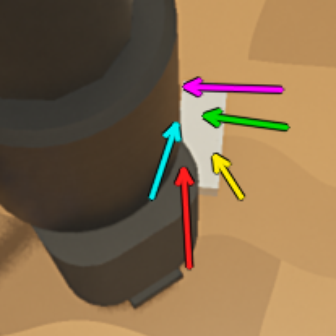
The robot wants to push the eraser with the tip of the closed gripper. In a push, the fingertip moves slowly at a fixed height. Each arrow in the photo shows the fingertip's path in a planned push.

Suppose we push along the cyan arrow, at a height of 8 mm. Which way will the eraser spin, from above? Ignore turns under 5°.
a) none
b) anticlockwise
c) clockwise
a
